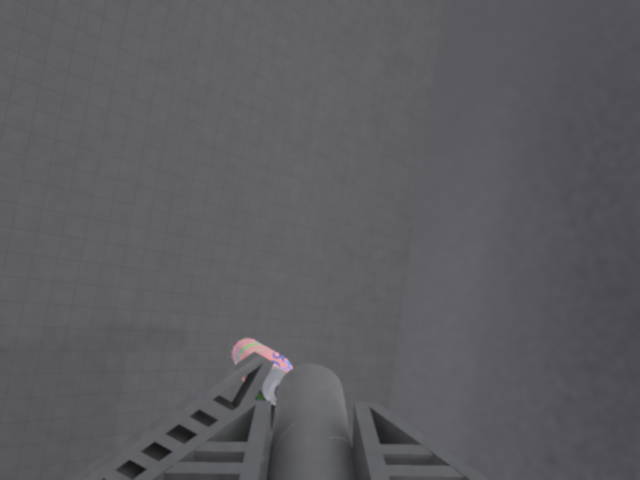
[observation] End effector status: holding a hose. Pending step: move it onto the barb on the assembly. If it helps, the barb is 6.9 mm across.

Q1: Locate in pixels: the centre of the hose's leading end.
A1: (310, 394)

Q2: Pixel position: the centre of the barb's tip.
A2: (282, 392)

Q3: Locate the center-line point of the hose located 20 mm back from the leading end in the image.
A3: (311, 454)

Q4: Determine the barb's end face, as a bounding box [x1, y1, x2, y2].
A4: [269, 378, 296, 406]

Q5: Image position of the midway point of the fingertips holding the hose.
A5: (311, 443)

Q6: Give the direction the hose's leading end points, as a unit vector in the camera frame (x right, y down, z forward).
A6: [-0.01, -0.17, 0.98]

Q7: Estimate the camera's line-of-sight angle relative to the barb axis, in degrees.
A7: 11°

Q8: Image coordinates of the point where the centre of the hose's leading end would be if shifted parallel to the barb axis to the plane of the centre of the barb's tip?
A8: (307, 392)

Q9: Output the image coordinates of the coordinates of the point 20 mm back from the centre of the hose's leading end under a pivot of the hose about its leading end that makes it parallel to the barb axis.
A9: (333, 412)

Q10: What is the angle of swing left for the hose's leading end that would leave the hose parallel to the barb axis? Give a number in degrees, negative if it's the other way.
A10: +10

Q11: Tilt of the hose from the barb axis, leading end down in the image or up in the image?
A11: Up

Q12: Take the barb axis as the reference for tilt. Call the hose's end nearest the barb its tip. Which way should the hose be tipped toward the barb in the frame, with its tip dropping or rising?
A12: dropping

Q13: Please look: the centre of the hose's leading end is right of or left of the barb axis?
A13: Right

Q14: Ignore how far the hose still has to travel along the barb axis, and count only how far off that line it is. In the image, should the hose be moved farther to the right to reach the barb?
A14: No

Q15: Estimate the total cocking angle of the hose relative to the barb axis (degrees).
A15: 21°
